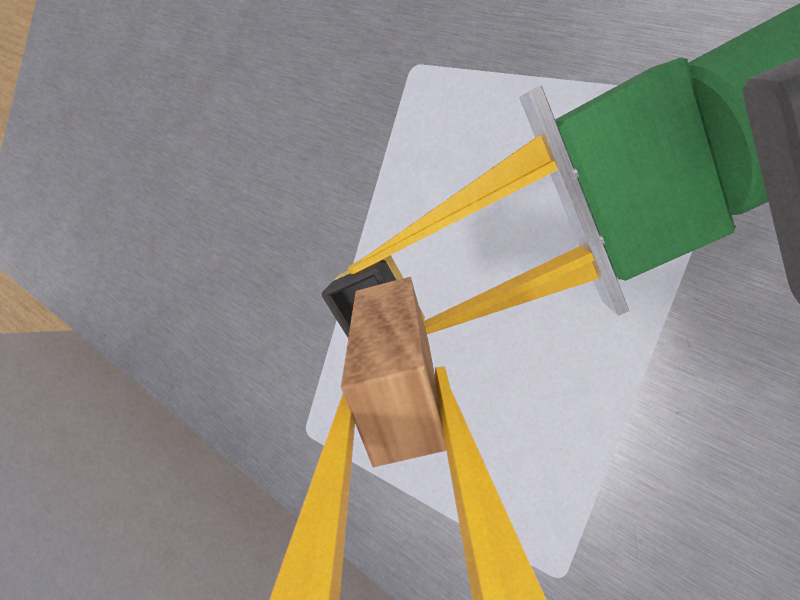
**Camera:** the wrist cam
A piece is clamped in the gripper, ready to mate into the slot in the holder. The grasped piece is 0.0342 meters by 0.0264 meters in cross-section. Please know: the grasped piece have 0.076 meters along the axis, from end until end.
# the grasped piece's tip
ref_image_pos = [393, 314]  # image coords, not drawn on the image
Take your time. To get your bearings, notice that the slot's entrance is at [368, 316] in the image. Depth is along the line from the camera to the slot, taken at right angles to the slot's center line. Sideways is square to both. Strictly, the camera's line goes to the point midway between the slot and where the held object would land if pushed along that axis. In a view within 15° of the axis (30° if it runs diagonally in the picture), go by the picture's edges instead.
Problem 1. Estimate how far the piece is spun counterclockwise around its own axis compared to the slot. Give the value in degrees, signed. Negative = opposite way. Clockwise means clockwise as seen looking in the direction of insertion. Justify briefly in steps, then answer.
Across its tip, its midline runs from [368, 321] to [418, 308]
Matched to the slot, that would run from [370, 326] to [415, 303]
So it's rolled about 14° clockwise
=> -14

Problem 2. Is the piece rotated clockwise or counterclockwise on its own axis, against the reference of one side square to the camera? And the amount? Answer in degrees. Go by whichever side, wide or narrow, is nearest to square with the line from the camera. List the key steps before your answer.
Across its tip, its midline runs from [368, 321] to [418, 308]
Square to the camera, that would run from [367, 315] to [418, 313]
So it's rolled about 14° counterclockwise
=> 14° counterclockwise

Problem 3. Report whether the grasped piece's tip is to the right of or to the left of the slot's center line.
right

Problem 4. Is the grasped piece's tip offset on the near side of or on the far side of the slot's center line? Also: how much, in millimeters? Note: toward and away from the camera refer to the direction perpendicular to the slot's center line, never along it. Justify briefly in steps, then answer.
Tip at [393, 314], slot at [368, 316]
Gap along the axis ≈ 6.4 mm
Pushed straight in, it lands at [396, 308]
Its miss has a component of 21.8 px to the near side
Scale that way ≈ 1.68 px/mm
Offset = 21.8 / 1.68 = 13.0 mm
=> 13.0 mm to the near side

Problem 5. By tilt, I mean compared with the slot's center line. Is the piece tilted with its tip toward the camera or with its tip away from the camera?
It's tilted 10° with its tip away from the camera.

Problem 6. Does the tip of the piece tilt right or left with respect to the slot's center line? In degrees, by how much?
13° left

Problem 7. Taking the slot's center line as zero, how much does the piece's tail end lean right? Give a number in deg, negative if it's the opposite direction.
13

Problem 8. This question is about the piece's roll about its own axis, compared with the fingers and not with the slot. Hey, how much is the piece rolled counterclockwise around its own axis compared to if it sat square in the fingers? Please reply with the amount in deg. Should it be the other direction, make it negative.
13
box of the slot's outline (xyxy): [329, 277, 407, 352]
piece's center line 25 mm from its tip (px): [394, 340]
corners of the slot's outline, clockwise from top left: [329, 296], [373, 277], [407, 336], [363, 352]
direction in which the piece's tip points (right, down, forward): [-0.03, -0.41, 0.91]
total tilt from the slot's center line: 17°
